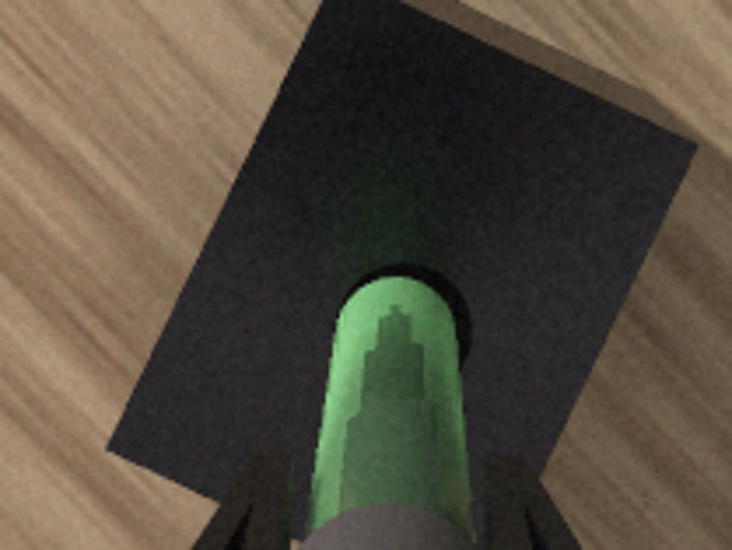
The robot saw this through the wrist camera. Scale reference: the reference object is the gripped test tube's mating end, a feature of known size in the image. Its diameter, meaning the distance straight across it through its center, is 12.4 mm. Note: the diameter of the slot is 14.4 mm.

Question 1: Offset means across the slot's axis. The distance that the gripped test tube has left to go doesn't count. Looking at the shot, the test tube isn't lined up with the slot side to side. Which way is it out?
Left

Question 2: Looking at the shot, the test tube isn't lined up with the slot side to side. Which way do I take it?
Right
